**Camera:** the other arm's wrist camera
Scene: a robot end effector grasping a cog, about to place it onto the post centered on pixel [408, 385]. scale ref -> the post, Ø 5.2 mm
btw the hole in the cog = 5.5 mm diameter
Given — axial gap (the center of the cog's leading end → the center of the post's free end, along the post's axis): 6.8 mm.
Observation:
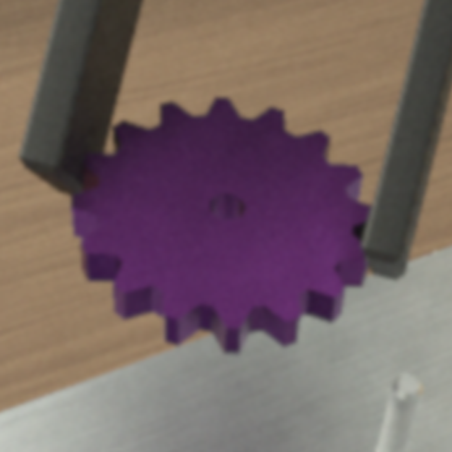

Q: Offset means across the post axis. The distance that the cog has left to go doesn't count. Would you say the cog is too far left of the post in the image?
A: Yes

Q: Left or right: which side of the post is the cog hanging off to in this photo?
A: left

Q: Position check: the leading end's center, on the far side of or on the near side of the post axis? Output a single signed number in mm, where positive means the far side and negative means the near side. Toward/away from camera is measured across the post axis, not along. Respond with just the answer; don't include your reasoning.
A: +19.1

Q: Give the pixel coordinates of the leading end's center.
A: (226, 234)

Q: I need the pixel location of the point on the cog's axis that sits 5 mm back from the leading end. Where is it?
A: (227, 214)

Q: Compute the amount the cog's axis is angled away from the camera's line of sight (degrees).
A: 39

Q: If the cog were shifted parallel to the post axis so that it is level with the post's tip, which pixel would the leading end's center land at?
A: (224, 261)
